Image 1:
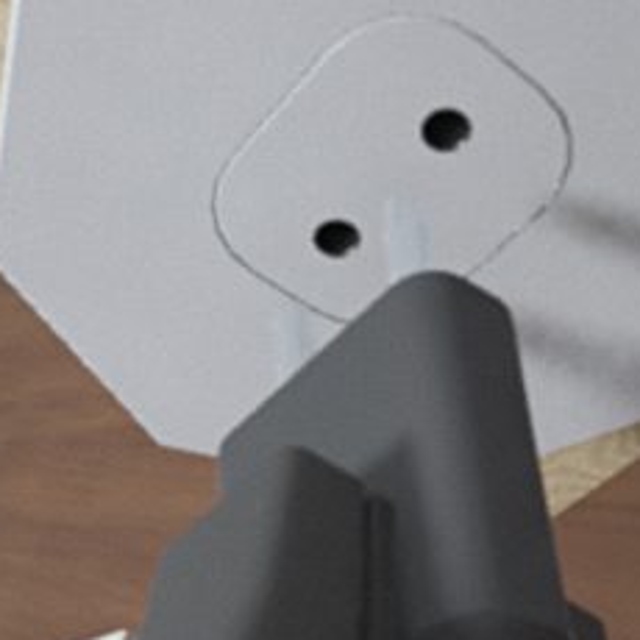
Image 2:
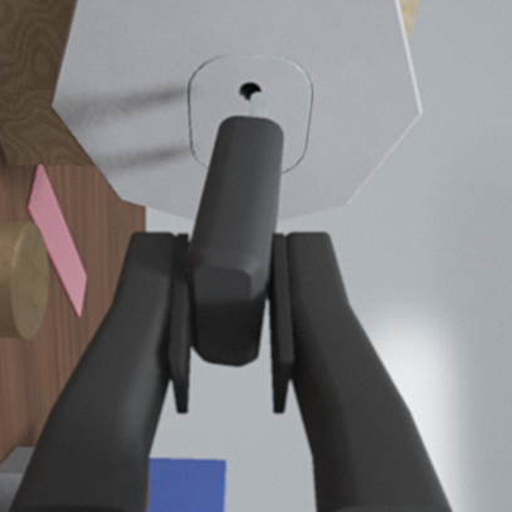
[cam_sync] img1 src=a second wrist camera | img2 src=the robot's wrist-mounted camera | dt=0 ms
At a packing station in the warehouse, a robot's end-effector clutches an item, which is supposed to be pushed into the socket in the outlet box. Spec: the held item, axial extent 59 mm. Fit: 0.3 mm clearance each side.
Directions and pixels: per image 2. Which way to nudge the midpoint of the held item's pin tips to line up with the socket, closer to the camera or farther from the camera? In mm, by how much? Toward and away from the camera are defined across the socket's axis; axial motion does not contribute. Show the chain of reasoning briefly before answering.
Image 2: tip at [258, 131], socket at [249, 121]
Image 1: tip at [345, 261], socket at [389, 186]
Let g be the gap along the axis, d the offset away from image 2's camera, and s the offset to the right in image 2
s ≈ 2.4 mm
In image 2 it looks 2.3 mm out along the axis: 0.62 g + 0.78 d - 0.01 s = 2.3
In image 1 it looks 7.8 mm out along the axis: 0.59 g - 0.61 d - 0.52 s = 7.8
Solving: g = 10.1 mm, d = -5.1 mm
=> Farther, 5.1 mm
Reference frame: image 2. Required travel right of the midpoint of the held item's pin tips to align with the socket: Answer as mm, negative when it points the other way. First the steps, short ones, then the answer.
Tip at [258, 131], socket at [249, 121]
Gap along the axis ≈ 10.1 mm
Pushed straight in, it lands at [258, 105]
Its miss has a component of 9.3 px right
Scale that way ≈ 3.82 px/mm
Offset = 9.3 / 3.82 = 2.4 mm
=> -2.4
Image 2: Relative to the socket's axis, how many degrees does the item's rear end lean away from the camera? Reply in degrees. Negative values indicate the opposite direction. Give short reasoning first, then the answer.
If it were straight, the item would be seen about 39° from end-on
It's seen about 38° from end-on
Its rear end leans 39 - 38 = 1° closer to the camera, so its tip points farther from the camera
=> -1
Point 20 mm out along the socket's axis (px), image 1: [392, 304]
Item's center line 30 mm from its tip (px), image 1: [368, 478]
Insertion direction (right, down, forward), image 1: [-0.02, -0.80, 0.60]
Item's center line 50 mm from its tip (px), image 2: [229, 287]
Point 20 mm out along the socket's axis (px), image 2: [248, 173]
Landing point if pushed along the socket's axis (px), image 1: [345, 204]
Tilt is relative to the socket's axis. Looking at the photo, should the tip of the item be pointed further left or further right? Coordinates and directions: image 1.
It should be pointed further right.
